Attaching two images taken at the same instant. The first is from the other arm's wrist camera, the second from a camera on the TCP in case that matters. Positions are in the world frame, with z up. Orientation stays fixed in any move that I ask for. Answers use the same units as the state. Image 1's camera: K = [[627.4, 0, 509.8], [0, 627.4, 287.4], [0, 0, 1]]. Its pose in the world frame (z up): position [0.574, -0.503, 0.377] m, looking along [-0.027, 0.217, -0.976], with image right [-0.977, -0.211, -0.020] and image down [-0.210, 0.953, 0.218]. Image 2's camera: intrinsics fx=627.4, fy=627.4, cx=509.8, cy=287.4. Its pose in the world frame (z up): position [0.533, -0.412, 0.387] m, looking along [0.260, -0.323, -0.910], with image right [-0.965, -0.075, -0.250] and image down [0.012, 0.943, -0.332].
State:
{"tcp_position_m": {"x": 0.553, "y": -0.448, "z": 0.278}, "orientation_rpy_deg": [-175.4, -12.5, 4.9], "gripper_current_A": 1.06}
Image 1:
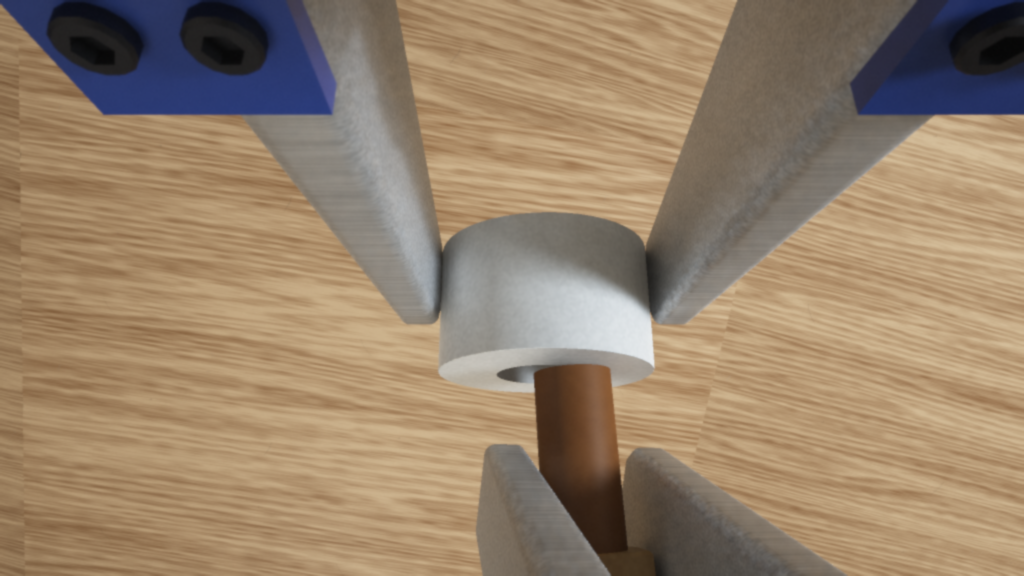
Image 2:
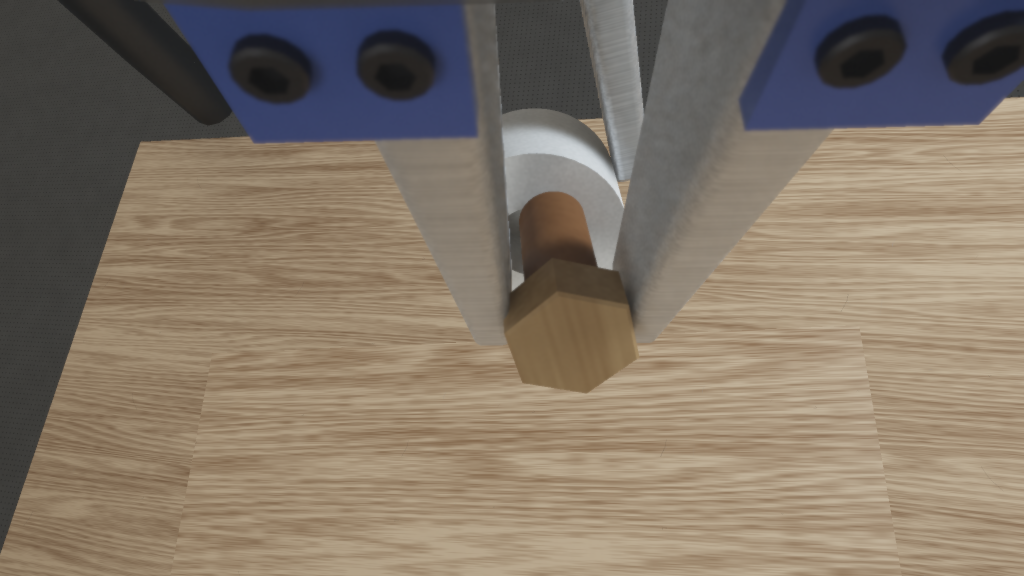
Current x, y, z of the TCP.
{"x": 0.553, "y": -0.448, "z": 0.278}
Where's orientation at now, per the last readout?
[-175.4, -12.5, 4.9]
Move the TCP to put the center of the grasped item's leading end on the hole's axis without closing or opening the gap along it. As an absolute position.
{"x": 0.557, "y": -0.445, "z": 0.274}
